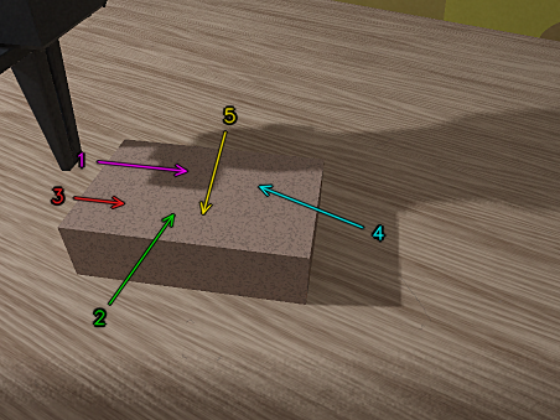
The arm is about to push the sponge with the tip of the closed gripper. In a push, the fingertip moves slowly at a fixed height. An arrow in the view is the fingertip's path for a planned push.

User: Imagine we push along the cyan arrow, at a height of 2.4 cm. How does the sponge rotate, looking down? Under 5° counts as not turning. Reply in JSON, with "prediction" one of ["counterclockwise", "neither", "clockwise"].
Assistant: {"prediction": "counterclockwise"}

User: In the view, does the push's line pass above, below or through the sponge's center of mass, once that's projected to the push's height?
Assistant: Above it
